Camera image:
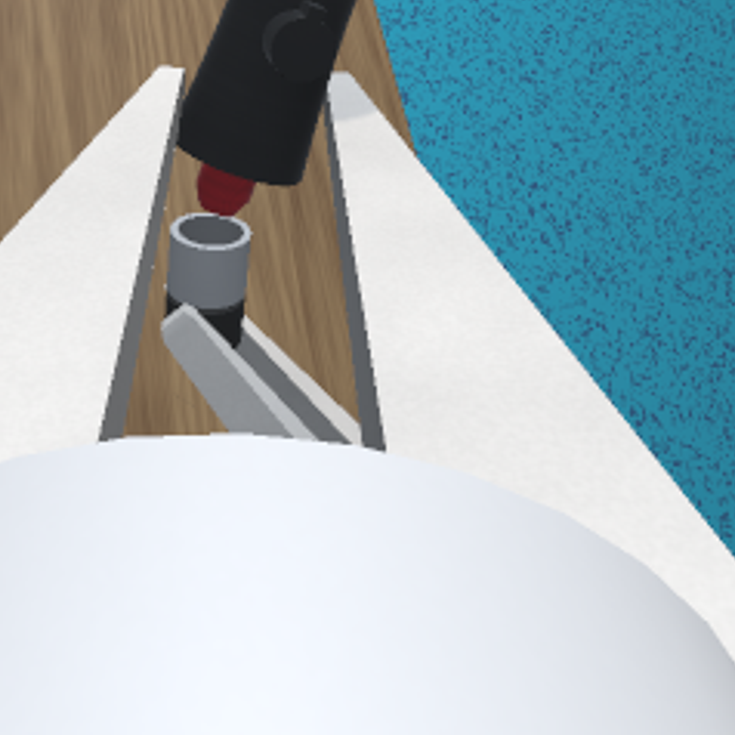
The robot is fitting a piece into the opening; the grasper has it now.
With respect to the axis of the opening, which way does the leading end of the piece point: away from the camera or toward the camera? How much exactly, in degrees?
toward, 5.8°

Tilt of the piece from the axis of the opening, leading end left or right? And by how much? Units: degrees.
left, 14.6°

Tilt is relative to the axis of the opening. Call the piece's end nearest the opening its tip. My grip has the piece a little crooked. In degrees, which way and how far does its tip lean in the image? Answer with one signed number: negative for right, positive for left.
14.6°

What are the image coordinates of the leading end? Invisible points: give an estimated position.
(216, 208)

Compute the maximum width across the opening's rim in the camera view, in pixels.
65 px

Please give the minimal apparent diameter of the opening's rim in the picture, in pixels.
30 px

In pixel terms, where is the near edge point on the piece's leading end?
(216, 214)

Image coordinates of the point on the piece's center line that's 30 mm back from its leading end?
(268, 63)

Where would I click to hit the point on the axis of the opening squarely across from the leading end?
(212, 210)

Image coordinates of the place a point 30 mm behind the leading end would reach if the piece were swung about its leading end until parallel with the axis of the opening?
(228, 59)

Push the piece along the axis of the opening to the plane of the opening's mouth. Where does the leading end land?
(215, 227)
